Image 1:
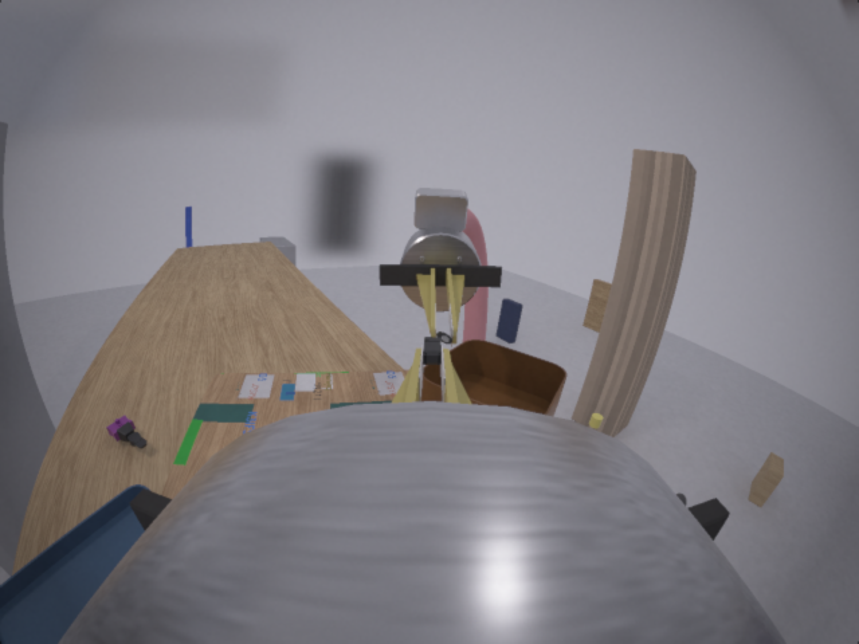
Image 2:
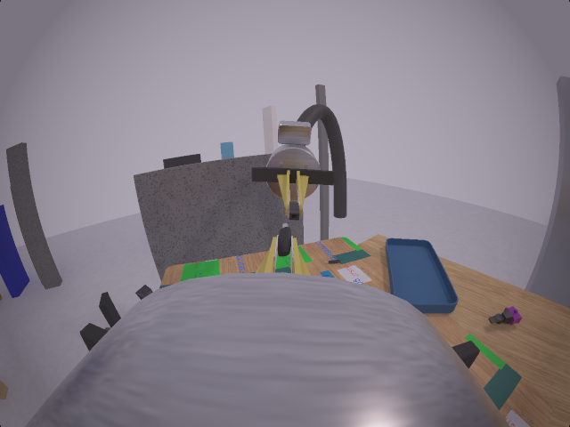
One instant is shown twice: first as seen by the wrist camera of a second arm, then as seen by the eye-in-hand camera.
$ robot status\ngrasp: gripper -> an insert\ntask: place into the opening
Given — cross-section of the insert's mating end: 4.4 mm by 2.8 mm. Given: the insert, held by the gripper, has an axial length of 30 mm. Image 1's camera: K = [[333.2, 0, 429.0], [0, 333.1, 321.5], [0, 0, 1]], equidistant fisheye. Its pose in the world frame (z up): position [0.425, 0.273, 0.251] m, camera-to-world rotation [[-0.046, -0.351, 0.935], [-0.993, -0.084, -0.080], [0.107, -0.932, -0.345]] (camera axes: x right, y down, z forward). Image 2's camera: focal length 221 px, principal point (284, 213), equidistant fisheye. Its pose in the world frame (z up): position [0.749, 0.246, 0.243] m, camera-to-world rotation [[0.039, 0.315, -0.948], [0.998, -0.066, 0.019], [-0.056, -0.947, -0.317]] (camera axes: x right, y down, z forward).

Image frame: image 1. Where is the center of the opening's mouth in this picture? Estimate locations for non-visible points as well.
(432, 343)
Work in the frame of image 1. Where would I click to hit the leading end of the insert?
(445, 339)
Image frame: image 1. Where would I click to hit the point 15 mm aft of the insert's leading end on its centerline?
(444, 337)
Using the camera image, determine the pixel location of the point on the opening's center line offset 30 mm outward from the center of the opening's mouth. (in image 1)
(432, 328)
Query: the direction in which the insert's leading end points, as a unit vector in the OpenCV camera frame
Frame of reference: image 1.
[-0.01, 0.00, -1.00]
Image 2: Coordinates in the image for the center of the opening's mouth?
(294, 216)
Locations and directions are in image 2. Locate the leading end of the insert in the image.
(285, 224)
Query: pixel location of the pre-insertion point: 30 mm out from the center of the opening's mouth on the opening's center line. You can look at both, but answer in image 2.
(294, 235)
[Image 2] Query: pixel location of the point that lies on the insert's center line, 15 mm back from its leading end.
(284, 238)
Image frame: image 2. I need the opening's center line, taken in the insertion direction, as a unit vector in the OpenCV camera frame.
[0.03, -0.43, 0.90]
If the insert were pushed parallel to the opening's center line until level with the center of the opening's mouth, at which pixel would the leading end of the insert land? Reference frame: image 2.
(285, 217)
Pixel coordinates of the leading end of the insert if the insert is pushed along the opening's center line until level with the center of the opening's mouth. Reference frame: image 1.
(446, 345)
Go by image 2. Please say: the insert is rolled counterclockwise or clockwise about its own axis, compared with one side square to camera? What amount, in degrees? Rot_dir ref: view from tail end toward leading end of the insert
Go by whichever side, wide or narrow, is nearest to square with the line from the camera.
Can't tell exactly from this view: somewhere between 16° counterclockwise and 64° counterclockwise. I'd look again from closer, or from another side.
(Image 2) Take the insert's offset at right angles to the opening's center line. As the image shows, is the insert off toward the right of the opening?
No
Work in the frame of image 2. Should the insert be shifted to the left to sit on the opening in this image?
No
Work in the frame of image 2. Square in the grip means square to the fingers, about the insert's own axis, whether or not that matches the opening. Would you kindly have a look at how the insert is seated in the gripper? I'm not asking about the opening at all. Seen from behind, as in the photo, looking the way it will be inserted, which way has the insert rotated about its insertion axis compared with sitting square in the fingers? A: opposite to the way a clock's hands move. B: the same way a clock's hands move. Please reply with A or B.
A
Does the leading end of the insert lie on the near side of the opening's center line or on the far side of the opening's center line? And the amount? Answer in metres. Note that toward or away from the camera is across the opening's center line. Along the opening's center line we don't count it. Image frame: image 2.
far side, 0.0010 m
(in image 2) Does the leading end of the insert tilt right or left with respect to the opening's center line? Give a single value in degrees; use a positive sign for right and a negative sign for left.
0
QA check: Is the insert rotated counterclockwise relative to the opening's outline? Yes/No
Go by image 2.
Yes
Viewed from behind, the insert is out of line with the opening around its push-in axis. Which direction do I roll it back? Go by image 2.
Clockwise
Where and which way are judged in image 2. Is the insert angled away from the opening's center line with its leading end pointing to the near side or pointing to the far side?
near side
